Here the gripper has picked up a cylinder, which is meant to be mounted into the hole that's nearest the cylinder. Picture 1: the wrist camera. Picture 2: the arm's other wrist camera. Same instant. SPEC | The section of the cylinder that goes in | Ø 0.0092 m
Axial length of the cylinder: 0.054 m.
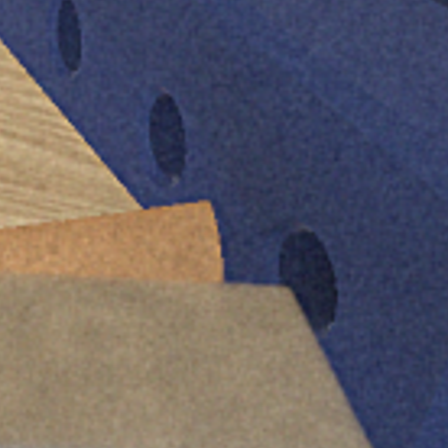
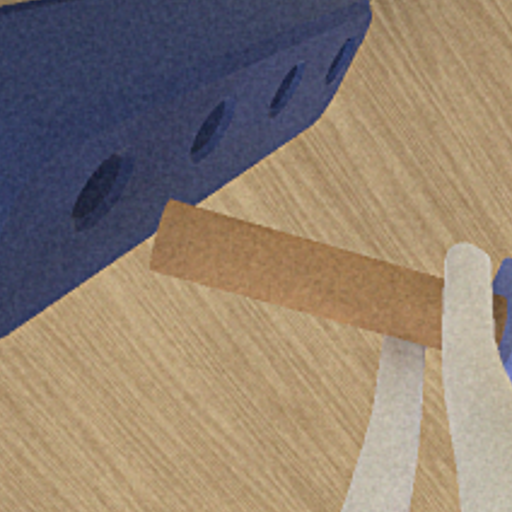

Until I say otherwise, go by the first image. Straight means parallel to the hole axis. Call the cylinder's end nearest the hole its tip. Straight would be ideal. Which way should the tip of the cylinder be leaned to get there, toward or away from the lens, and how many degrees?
Away from the lens, 19.3°
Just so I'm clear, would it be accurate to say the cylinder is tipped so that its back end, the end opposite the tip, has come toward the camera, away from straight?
No
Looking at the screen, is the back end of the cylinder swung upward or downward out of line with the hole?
upward
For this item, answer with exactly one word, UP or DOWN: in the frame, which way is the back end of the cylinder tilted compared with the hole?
UP
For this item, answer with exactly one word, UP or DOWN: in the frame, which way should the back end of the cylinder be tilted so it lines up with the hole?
DOWN
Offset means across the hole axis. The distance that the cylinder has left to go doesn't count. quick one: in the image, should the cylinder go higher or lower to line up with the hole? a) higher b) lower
b
